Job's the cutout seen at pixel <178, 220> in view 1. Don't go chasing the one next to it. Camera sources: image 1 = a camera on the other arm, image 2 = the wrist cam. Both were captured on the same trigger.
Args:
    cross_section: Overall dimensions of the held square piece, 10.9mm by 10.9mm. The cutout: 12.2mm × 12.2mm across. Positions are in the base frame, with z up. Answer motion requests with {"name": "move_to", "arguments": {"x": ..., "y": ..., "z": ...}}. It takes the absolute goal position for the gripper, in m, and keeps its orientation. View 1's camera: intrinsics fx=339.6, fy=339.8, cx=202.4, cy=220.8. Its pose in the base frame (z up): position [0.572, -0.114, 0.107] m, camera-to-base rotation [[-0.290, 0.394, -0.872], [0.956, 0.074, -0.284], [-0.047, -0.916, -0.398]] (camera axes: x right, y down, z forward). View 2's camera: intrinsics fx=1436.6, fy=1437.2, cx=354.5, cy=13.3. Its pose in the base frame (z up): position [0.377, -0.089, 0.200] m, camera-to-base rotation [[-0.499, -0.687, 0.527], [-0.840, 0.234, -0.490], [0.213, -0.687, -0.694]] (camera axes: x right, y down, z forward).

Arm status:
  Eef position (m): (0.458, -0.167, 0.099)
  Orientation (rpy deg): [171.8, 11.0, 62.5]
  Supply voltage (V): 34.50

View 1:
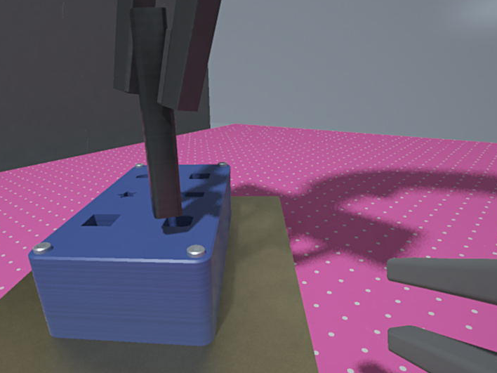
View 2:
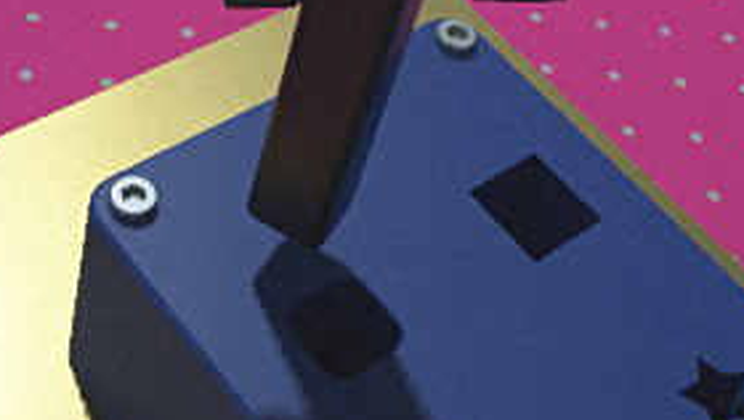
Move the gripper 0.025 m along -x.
{"name": "move_to", "arguments": {"x": 0.433, "y": -0.167, "z": 0.099}}
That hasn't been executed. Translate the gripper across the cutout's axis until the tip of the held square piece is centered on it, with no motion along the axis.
{"name": "move_to", "arguments": {"x": 0.445, "y": -0.168, "z": 0.099}}
